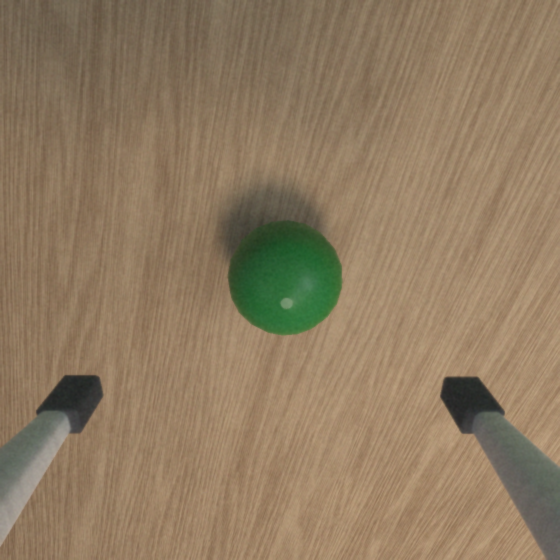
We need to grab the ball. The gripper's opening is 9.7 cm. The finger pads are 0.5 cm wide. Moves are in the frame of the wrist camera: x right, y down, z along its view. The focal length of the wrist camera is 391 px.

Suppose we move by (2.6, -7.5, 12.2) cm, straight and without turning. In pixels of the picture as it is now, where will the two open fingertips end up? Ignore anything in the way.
(238, 204) and (400, 206)

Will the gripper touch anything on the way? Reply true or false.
true
